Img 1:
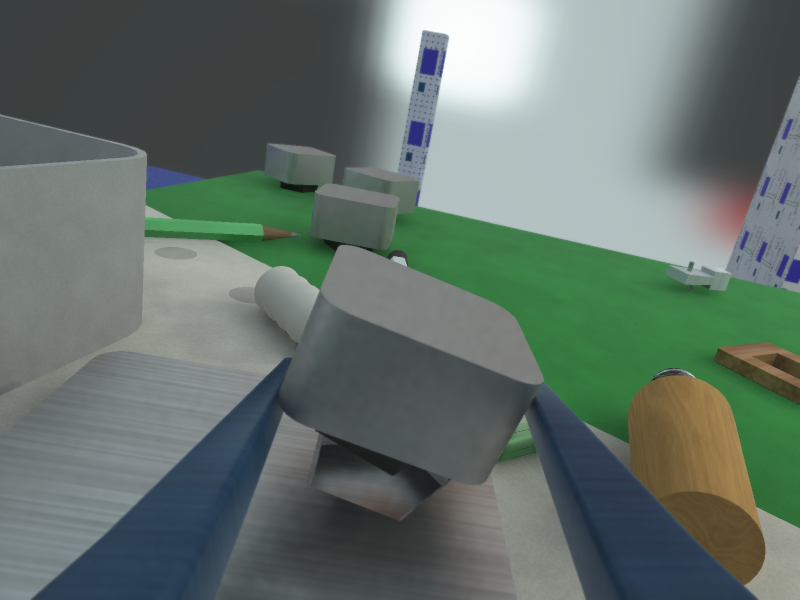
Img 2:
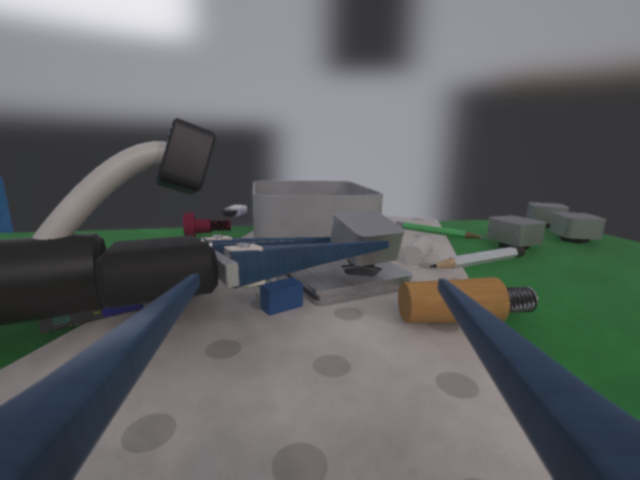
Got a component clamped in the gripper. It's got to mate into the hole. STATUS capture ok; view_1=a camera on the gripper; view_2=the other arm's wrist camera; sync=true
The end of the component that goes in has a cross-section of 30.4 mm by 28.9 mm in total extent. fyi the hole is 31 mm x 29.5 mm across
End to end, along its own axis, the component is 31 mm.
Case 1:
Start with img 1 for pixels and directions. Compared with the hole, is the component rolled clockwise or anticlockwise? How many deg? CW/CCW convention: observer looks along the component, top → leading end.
0 degrees

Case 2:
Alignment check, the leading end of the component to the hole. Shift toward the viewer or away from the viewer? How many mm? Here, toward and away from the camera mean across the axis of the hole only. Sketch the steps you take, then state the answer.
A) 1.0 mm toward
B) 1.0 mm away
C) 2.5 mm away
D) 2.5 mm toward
Img 1: leading end at (374, 427), hole at (377, 465)
Img 2: leading end at (361, 257), hole at (361, 269)
Let g be the gap along the axis, d the offset away from img 1's camera, and s the offset to the right in img 1
s ≈ -2.2 mm
In img 1 it looks 7.6 mm out along the axis: 0.82 g + 0.58 d + 0.01 s = 7.6
In img 2 it looks -0.3 mm across the axis (right is positive): 0.86 d + 0.51 s = -0.3
Solving: g = 8.6 mm, d = 1.0 mm
Answer: A

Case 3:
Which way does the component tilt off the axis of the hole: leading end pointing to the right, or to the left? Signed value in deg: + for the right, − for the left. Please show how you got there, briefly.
Leading end at (374, 427)
30 mm back along its center line: (430, 309)
If it were straight, that would be at (398, 299)
The difference has a component of 33.5 px to the right
At about 4.98 px/mm, that's 33.5 / 4.98 = 6.7 mm
Its top leans asin(6.7 / 30) = 13° that way, so its leading end points to the left
Answer: -13

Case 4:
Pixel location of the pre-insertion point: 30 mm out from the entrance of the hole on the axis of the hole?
(401, 342)

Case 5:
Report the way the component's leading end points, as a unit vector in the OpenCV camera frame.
[-0.39, 0.86, 0.32]

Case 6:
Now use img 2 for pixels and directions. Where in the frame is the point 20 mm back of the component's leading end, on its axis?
(365, 234)

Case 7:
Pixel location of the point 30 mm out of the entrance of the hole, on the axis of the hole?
(363, 231)

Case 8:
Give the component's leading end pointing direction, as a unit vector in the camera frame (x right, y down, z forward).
[-0.11, 0.89, 0.44]

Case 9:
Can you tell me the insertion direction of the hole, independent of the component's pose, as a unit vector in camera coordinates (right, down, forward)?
[-0.02, 0.97, 0.25]

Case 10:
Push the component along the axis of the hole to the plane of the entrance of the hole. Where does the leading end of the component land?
(360, 268)

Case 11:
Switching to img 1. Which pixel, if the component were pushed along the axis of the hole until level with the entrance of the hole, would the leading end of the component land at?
(367, 460)

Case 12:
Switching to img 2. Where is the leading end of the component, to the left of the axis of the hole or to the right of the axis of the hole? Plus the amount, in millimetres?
Left, 0.3 mm

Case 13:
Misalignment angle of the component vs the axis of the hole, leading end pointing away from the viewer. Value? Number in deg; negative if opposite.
11

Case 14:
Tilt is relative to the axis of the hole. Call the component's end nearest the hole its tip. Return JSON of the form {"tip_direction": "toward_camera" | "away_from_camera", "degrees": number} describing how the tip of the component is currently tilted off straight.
{"tip_direction": "away_from_camera", "degrees": 11}

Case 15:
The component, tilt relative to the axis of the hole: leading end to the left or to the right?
Left

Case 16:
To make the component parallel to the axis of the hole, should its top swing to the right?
No
